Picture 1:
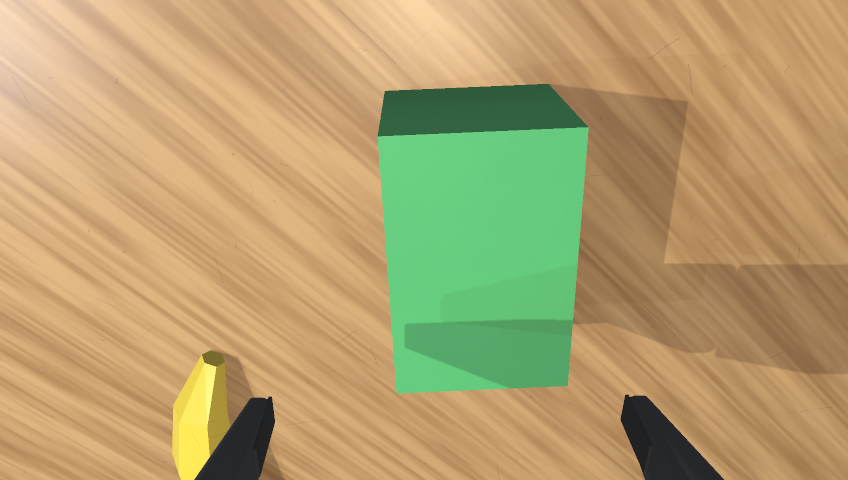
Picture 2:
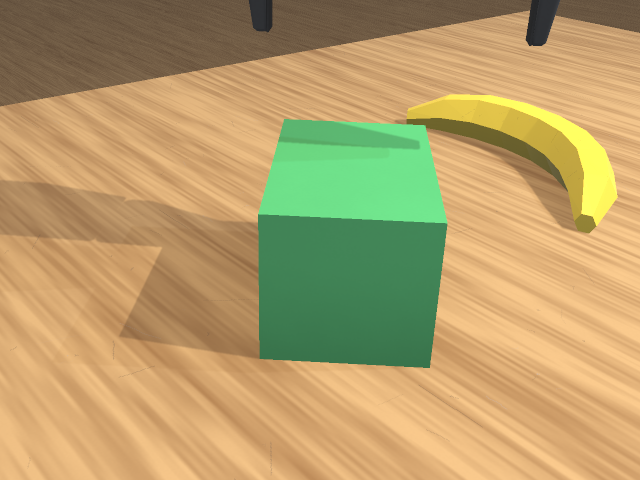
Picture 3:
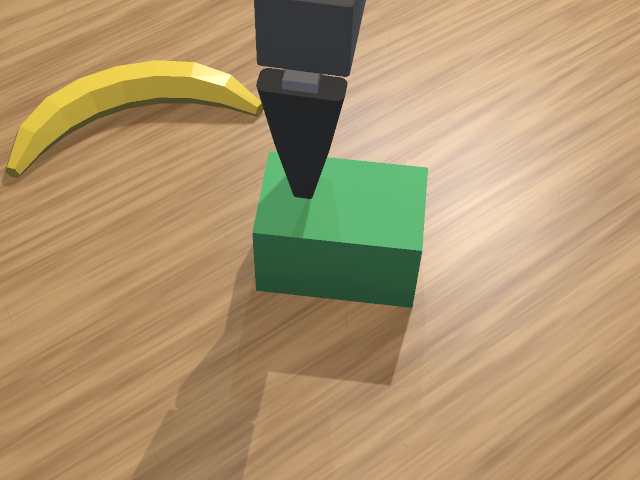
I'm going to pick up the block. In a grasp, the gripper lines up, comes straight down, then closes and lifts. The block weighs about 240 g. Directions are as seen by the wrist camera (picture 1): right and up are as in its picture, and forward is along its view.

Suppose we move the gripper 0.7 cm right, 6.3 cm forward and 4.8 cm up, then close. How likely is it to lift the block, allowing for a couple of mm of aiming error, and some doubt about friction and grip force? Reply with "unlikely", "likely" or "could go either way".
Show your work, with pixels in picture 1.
Open fingertips: (336, 223) and (583, 223)
Their height above the table: 1.7 cm
Way in: clear.
The fingers overlap it by 3.7 cm from their tips.
Width at the pads: 5.6 cm
Once gripped, the pads press on it head-on.
Weight: about 240 g
Center of mass: (474, 235), 0.1 cm horizontally from the middle of where it's gripped
The pads can hold that.
Answer: likely
